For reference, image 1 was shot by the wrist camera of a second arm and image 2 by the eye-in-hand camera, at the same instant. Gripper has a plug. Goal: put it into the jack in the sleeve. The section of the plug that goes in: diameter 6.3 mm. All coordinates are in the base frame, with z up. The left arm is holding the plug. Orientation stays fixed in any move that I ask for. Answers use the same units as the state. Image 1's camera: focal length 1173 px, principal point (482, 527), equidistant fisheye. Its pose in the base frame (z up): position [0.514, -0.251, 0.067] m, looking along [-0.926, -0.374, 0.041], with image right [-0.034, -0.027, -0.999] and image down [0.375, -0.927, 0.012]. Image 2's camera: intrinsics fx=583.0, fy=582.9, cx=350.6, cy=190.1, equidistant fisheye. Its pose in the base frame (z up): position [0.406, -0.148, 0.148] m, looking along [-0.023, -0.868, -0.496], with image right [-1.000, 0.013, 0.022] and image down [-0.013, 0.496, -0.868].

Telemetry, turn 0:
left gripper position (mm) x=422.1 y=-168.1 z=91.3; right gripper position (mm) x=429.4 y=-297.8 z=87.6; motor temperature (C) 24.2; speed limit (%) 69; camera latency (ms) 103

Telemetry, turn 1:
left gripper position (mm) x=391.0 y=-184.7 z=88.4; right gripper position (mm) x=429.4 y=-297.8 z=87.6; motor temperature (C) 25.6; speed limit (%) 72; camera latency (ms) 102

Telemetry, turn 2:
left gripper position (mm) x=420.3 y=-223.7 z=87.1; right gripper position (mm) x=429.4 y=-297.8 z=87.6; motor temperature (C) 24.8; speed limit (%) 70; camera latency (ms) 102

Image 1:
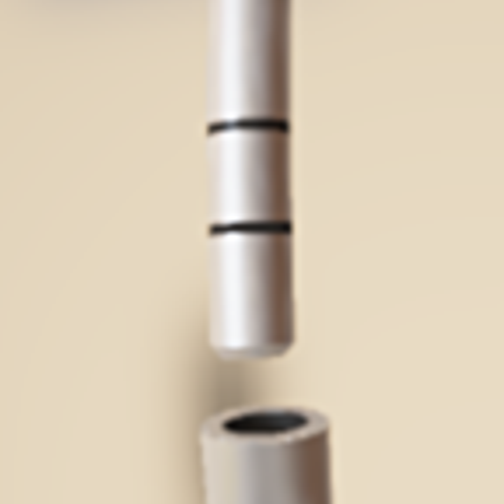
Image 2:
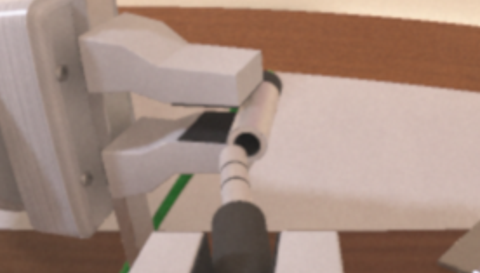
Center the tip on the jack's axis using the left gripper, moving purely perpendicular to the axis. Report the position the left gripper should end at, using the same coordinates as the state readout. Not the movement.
x=417.7 y=-223.7 z=87.1

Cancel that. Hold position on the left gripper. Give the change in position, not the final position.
x=0.0 y=0.0 z=0.0
